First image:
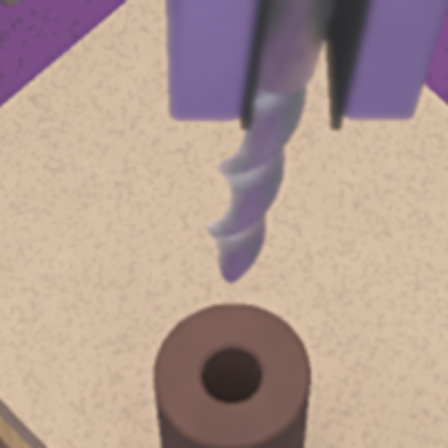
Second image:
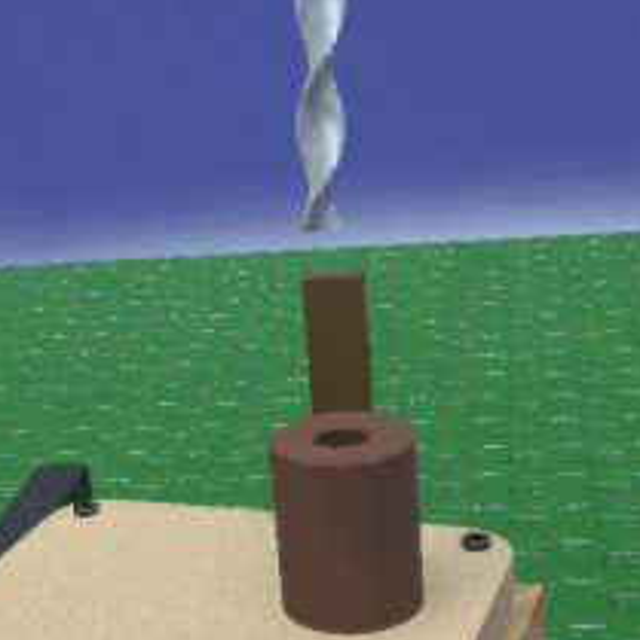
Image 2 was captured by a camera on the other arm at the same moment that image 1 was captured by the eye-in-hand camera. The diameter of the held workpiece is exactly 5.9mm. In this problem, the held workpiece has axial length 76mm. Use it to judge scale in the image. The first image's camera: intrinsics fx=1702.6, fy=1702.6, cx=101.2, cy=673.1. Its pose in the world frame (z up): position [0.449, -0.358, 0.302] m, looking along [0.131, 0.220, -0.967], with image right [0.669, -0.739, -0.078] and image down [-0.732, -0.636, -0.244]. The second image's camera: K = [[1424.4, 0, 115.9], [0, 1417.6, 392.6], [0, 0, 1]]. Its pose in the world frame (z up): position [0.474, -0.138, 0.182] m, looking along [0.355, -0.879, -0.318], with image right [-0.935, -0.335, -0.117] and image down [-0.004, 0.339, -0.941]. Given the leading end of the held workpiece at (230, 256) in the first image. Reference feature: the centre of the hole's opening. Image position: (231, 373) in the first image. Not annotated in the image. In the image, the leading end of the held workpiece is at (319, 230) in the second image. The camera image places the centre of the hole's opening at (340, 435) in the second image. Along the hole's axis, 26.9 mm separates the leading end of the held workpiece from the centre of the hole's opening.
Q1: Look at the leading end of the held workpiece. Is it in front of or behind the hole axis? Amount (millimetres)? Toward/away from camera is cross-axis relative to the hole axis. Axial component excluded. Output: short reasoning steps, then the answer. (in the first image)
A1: The first image: lower end at (230, 256), hole at (231, 373)
The second image: lower end at (319, 230), hole at (340, 435)
Let g be the gap along the axis, d the offset away from the first image's camera, and s the offset to the right in the first image
s ≈ -0.1 mm
In the first image it looks 11.8 mm out along the axis: 0.41 g + 0.91 d = 11.8
In the second image it looks 24.9 mm out along the axis: 0.93 g - 0.17 d + 0.32 s = 24.9
Solving: g = 27.0 mm, d = 0.8 mm
So: 0.8 mm behind
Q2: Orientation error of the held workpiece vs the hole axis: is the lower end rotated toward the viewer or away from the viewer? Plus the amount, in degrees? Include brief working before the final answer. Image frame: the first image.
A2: If it were straight, the held workpiece would be seen about 28° from end-on
It's seen about 21° from end-on
Its top leans 28 - 21 = 7° toward the viewer, so its lower end points away from the viewer
So: 7° away
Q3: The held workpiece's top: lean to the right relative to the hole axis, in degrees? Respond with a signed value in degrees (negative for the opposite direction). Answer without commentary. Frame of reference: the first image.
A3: 5
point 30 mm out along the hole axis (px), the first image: (230, 249)
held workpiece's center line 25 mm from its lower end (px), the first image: (255, 154)
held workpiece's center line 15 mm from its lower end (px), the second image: (319, 103)
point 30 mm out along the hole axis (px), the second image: (324, 203)
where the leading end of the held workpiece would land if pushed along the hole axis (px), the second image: (334, 437)
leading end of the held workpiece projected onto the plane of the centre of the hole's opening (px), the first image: (231, 366)
